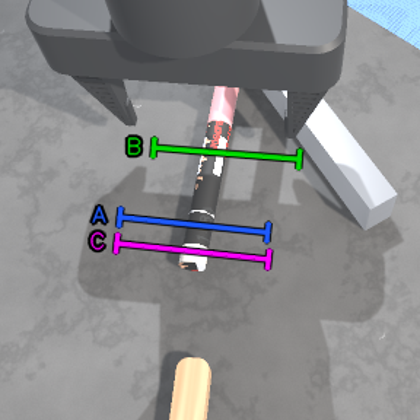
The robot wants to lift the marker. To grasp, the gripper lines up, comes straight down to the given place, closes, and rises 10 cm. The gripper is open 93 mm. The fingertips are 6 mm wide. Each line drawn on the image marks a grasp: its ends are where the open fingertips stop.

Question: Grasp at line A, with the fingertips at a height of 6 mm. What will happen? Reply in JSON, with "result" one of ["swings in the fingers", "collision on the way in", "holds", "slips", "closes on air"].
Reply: {"result": "holds"}
